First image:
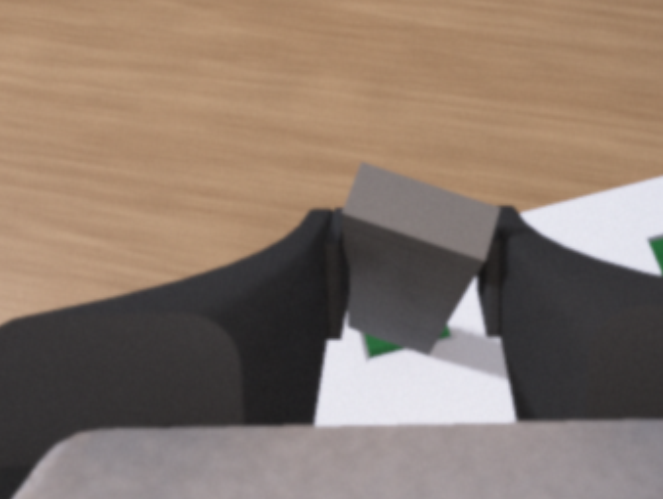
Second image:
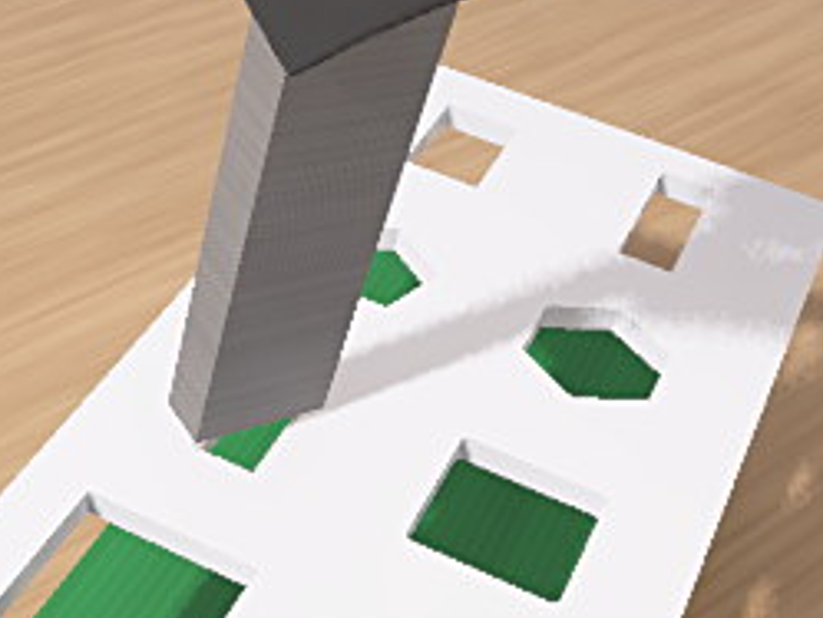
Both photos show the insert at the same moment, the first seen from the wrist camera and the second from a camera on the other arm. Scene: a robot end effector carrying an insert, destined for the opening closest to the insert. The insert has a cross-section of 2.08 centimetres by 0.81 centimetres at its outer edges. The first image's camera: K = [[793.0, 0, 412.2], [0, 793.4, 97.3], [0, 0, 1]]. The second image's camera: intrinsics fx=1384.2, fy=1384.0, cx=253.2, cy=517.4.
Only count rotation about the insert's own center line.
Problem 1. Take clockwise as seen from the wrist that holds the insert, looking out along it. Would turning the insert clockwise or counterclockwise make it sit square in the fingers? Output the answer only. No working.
Counterclockwise
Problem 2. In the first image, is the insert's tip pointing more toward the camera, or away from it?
Away
